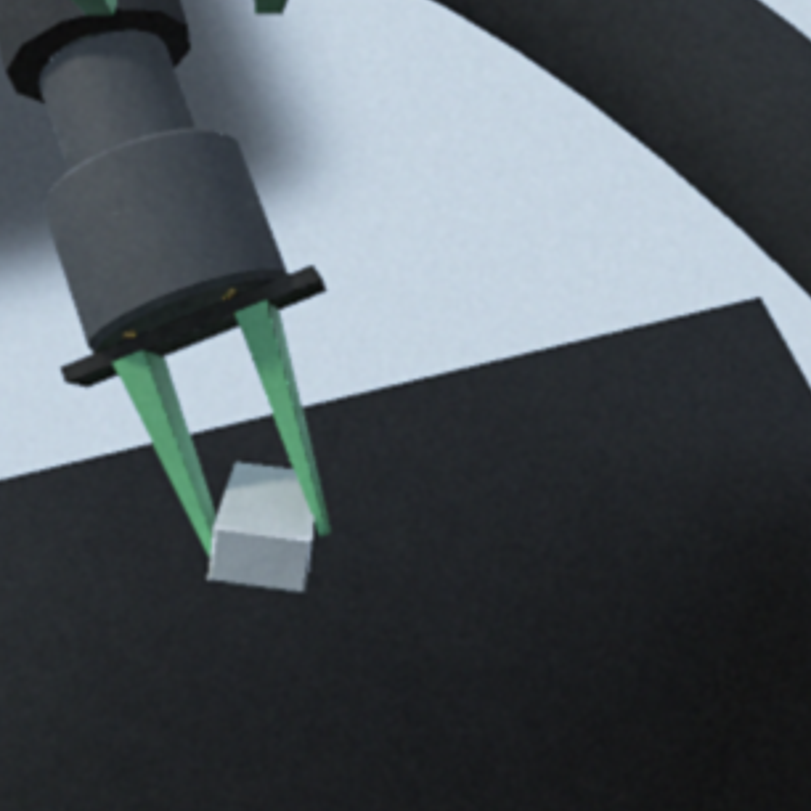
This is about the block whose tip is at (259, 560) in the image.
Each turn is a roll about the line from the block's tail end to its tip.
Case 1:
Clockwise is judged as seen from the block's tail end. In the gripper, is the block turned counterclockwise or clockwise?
Counterclockwise
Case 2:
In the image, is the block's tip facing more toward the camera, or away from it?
Toward
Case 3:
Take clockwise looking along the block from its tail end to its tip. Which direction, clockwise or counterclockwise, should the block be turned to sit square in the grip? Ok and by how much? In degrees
Clockwise, 29.0°
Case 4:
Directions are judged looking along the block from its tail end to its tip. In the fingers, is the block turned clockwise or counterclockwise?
Counterclockwise
